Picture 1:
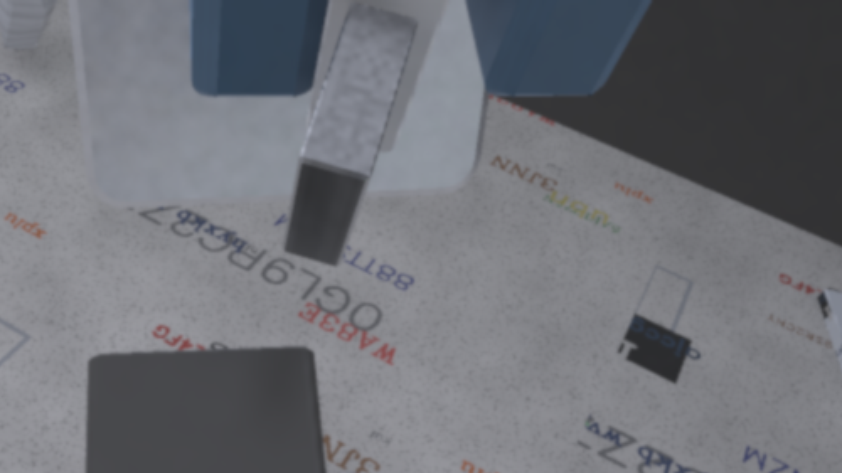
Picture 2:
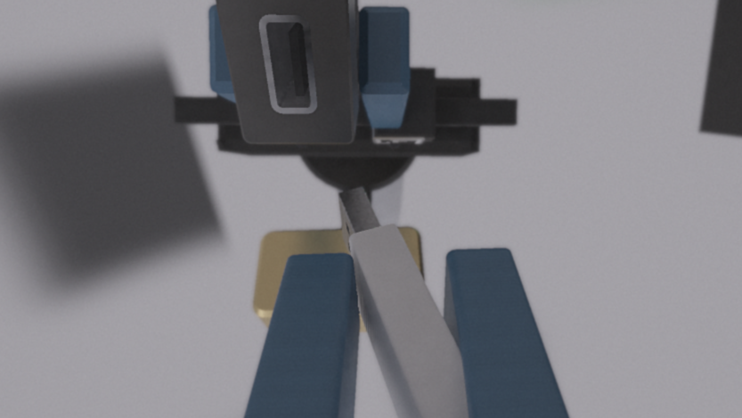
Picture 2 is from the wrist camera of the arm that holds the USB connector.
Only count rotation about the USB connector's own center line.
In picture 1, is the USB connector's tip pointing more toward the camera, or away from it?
toward
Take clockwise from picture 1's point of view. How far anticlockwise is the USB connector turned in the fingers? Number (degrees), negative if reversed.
2
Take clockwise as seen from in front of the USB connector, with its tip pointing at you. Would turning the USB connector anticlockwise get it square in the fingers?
no
